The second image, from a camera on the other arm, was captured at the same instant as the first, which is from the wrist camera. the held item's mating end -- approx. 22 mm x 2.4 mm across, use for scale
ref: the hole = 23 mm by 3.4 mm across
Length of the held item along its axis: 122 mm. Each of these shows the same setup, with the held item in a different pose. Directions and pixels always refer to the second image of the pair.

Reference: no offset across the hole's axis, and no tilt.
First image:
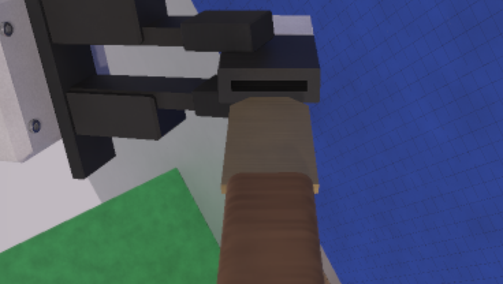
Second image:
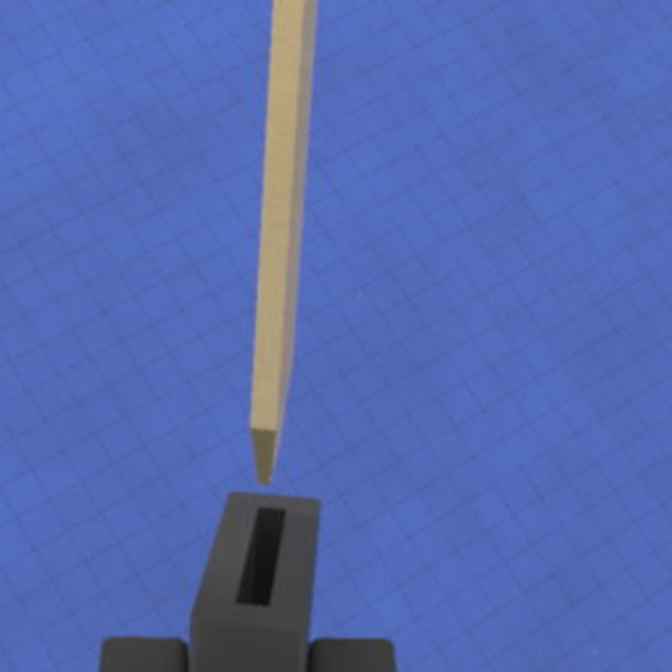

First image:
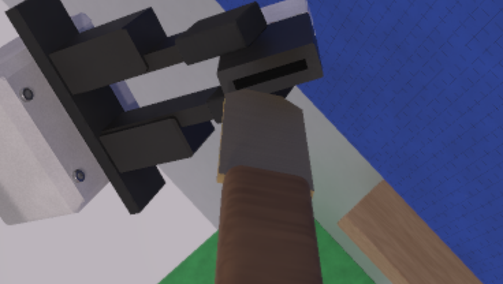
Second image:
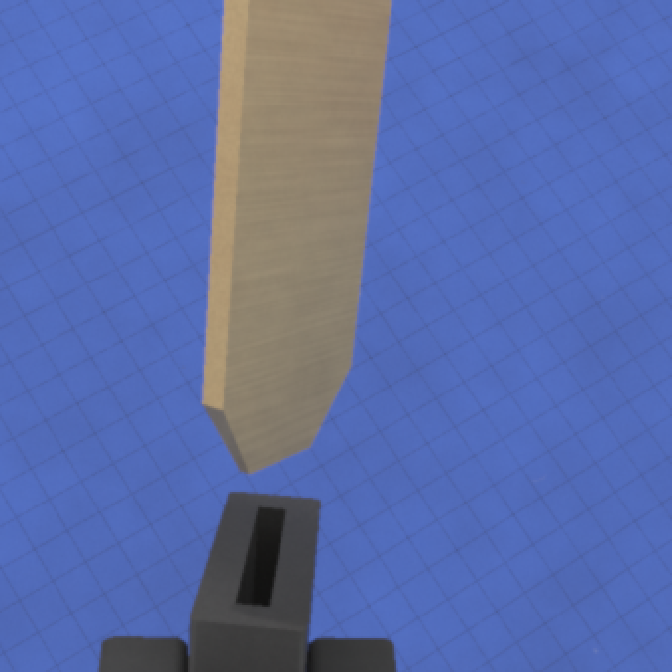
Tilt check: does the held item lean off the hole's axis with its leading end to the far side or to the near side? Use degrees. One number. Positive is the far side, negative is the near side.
-1
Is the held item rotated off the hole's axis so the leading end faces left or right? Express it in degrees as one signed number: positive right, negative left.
-1
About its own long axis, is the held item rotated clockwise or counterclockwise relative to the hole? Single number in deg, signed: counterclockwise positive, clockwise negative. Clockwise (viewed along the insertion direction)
-31
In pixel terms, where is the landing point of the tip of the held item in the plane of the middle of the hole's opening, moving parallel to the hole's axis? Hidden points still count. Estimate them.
x=269, y=563

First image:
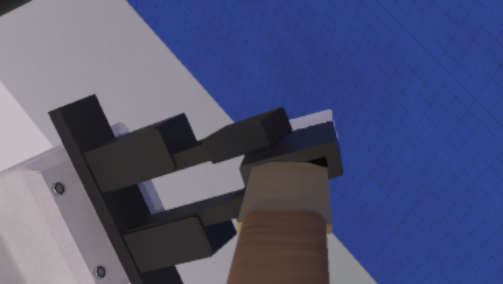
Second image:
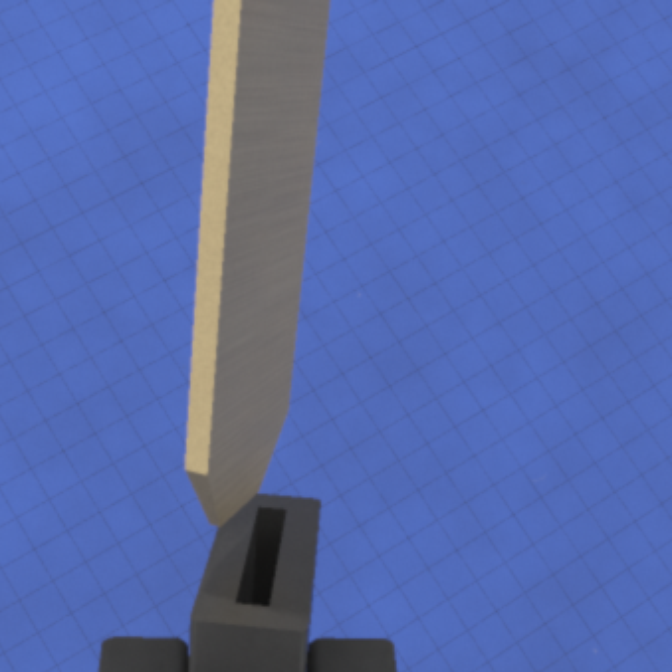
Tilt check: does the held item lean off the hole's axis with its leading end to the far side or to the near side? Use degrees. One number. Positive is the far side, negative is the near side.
0
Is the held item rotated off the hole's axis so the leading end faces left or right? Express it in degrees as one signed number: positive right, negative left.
-2
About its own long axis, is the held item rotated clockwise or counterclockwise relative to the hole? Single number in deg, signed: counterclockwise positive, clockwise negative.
-16
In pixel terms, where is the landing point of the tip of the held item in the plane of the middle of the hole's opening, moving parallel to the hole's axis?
x=233, y=545

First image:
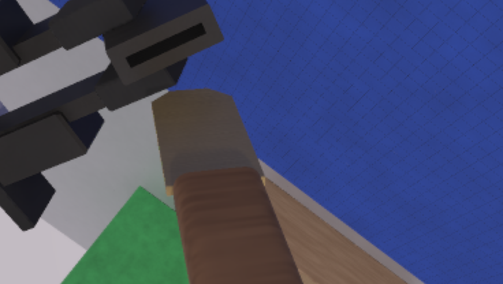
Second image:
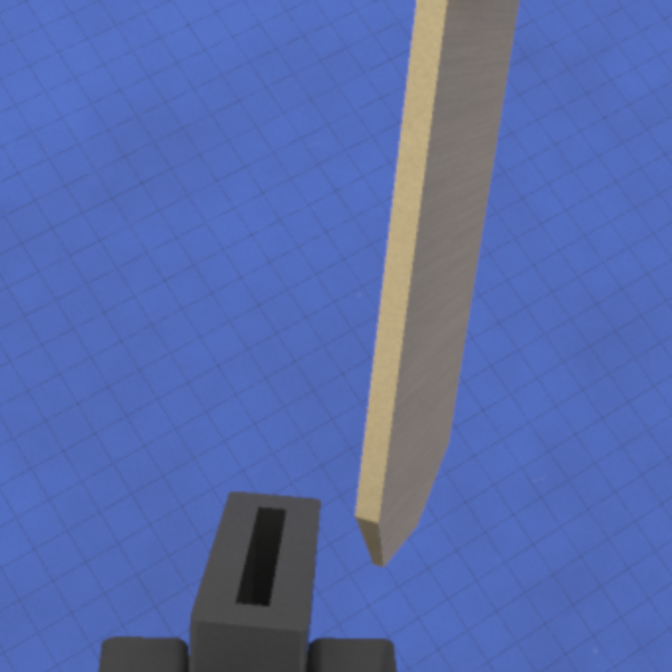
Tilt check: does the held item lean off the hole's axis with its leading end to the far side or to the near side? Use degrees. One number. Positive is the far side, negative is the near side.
3
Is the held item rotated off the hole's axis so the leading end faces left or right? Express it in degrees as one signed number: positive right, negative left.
-1
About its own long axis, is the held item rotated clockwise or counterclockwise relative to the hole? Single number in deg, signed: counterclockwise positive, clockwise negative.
-21
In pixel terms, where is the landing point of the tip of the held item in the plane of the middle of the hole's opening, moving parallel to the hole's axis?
x=393, y=563

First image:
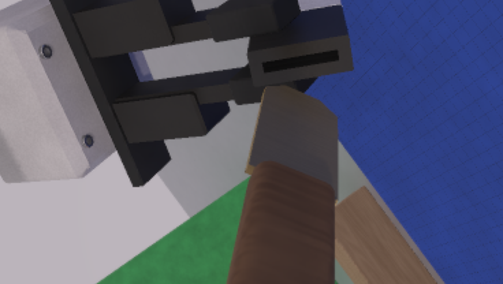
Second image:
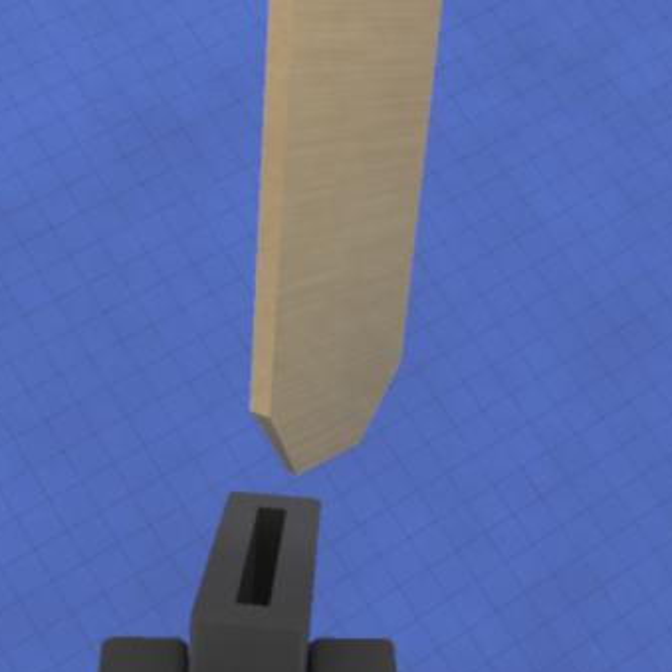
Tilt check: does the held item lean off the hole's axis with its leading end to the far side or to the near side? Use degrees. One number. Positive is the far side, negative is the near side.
3
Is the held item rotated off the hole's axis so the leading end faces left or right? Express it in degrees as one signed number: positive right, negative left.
0
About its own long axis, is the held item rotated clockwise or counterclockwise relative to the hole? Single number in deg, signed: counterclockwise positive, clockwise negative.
-34
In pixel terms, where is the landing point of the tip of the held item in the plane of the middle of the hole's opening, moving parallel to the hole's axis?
x=315, y=560

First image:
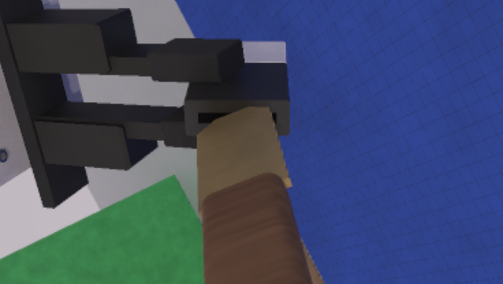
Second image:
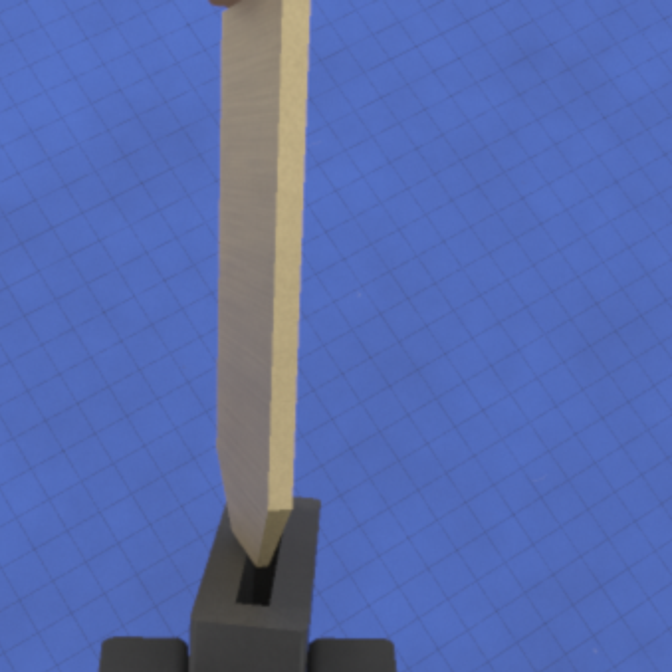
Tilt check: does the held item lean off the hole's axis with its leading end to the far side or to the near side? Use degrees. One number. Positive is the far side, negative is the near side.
-6
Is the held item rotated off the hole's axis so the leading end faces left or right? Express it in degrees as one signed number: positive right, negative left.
2
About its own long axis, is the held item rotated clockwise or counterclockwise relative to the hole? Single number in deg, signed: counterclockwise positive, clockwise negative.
20
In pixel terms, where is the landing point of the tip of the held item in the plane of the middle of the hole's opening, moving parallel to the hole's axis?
x=248, y=556
